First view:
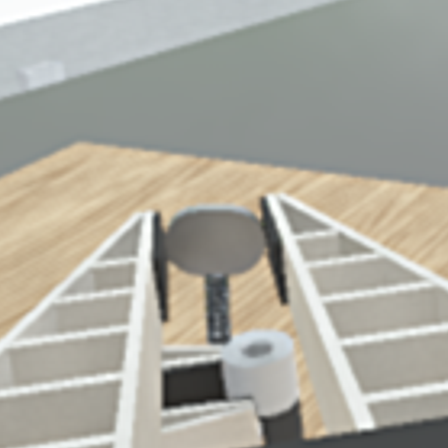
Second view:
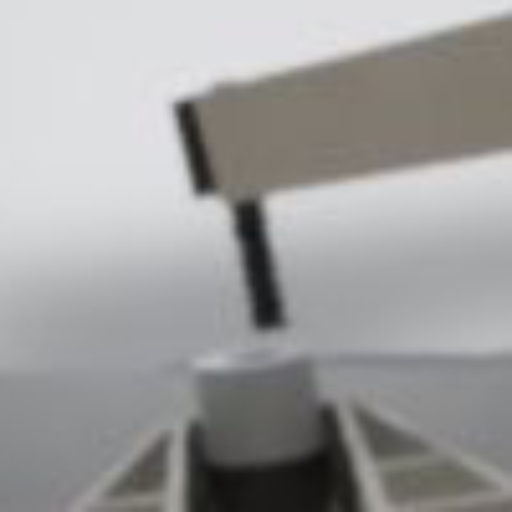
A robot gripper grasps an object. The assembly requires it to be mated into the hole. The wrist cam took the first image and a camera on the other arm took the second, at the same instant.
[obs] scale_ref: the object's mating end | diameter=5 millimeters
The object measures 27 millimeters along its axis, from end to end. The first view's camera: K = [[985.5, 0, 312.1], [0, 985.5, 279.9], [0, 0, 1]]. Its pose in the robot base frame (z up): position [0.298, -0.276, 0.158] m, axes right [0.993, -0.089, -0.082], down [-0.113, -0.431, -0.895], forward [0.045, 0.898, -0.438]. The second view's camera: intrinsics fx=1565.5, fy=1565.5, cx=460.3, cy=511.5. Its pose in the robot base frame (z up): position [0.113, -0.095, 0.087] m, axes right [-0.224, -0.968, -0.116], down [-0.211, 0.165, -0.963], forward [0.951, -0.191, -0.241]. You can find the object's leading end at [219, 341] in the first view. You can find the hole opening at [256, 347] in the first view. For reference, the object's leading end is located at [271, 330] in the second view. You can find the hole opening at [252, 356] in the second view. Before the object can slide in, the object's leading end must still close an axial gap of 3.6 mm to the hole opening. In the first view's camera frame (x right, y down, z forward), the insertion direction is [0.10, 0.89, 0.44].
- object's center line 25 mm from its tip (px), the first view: [214, 217]
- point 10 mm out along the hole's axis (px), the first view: [250, 302]
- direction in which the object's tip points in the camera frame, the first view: [0.00, 0.92, 0.40]
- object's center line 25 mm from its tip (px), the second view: [226, 101]
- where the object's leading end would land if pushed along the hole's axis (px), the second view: [275, 361]
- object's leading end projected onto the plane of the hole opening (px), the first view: [221, 357]
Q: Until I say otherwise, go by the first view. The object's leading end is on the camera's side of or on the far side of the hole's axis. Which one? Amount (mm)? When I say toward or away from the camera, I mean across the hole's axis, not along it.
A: camera's side, 1.6 mm
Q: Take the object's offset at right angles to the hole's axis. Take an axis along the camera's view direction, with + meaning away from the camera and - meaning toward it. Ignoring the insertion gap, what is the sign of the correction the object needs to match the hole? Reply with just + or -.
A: +
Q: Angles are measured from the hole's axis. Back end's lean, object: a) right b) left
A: a
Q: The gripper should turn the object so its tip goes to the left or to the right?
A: So the tip goes to the right.
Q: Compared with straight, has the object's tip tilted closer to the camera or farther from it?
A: Closer to the camera.
